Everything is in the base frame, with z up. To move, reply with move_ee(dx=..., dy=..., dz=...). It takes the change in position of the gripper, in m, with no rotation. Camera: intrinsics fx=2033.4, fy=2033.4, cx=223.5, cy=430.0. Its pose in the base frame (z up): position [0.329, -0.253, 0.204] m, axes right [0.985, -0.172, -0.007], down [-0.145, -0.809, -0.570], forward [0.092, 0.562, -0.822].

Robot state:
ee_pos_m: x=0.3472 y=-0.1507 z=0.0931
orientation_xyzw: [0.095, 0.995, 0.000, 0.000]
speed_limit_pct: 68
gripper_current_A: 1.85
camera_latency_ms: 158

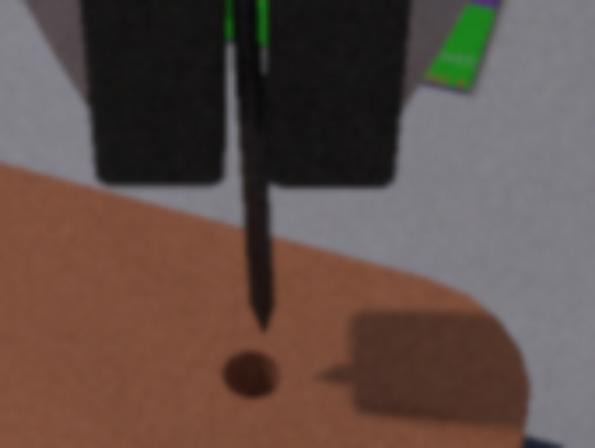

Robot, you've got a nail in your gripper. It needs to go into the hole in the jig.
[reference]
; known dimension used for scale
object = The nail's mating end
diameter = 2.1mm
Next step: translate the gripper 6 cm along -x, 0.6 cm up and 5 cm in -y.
move_ee(dx=-0.0600, dy=-0.0500, dz=0.0060)

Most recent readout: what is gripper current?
1.85 A
